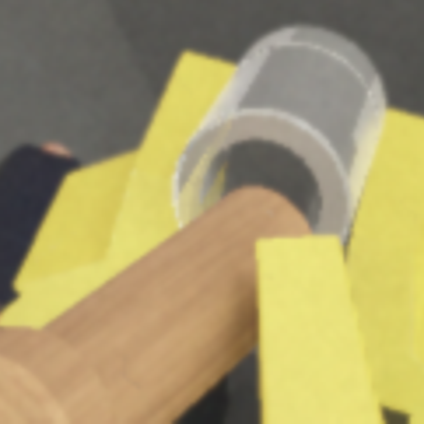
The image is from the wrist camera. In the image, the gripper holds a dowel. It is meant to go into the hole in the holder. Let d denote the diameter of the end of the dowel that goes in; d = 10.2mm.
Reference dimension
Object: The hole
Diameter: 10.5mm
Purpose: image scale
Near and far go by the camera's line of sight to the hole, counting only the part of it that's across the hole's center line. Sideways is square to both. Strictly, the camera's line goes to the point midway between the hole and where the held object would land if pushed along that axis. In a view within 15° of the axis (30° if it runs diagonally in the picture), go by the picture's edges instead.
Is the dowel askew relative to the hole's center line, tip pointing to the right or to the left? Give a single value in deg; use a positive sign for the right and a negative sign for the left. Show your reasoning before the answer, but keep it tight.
Tip at (267, 246)
20 mm back along its center line: (130, 355)
If it were straight, that would be at (213, 368)
The difference has a component of 80.7 px to the left
At about 14.45 px/mm, that's 80.7 / 14.45 = 5.6 mm
Its rear end leans asin(5.6 / 20) = 16° that way, so its tip points to the right
=> 16

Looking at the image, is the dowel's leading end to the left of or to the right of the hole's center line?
right

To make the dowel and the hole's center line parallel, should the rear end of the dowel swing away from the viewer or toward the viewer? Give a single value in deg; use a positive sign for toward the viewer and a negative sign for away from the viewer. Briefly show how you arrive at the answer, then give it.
Tip at (267, 246)
20 mm back along its center line: (130, 355)
If it were straight, that would be at (213, 368)
The difference has a component of 36.5 px away from the viewer
At about 13.69 px/mm, that's 36.5 / 13.69 = 2.7 mm
Its rear end leans asin(2.7 / 20) = 8° that way, so its tip points toward the viewer
=> 8

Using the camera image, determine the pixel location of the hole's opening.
(260, 200)

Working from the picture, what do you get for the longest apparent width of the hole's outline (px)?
127

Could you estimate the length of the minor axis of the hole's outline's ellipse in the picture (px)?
118

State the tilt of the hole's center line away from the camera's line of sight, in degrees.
25

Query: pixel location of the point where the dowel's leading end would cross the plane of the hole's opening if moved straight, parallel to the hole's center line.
(279, 220)
